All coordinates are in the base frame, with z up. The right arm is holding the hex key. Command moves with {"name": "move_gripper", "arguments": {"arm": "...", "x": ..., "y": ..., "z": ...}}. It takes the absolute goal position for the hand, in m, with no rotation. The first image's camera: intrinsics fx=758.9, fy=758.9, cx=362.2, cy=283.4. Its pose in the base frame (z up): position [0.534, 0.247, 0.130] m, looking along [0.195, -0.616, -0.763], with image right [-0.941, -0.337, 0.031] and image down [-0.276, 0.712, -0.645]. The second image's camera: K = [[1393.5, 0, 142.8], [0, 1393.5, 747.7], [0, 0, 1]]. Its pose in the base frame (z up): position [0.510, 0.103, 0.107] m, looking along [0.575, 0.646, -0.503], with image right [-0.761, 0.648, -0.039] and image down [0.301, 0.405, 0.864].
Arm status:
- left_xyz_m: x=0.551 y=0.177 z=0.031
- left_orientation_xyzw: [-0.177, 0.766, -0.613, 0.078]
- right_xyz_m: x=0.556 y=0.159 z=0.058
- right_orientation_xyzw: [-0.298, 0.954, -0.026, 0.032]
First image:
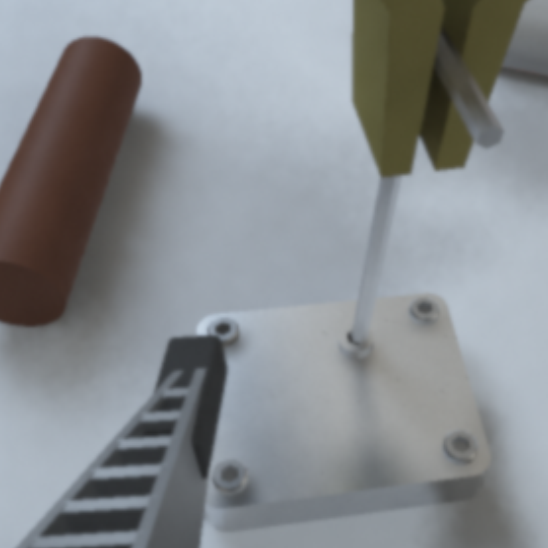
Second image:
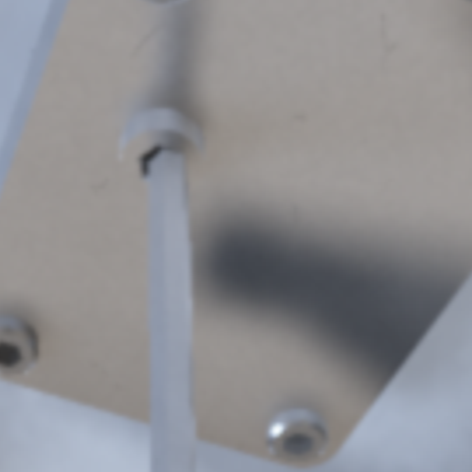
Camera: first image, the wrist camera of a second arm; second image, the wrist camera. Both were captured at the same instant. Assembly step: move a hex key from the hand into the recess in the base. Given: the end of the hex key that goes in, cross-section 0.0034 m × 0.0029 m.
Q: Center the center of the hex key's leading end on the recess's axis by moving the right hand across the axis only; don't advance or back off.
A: {"name": "move_gripper", "arguments": {"arm": "right", "x": 0.557, "y": 0.159, "z": 0.058}}
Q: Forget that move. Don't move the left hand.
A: {"name": "move_gripper", "arguments": {"arm": "left", "x": 0.551, "y": 0.177, "z": 0.031}}
